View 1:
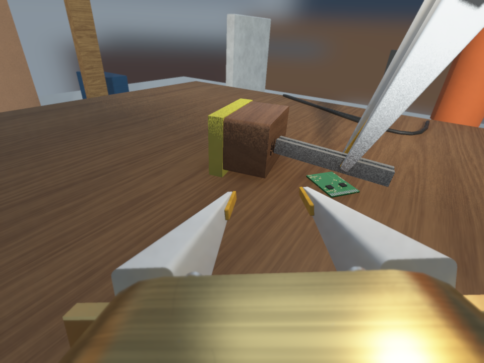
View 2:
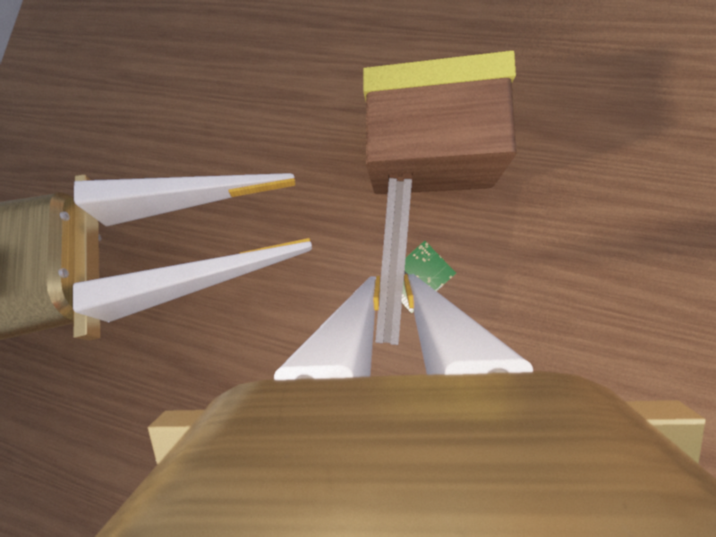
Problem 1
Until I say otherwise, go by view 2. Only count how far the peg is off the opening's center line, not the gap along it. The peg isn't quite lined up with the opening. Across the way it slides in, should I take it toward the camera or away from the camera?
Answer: away

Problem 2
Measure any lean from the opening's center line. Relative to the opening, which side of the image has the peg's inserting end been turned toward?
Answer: Right

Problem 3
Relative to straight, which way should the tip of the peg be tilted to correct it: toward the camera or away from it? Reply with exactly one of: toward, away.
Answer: away
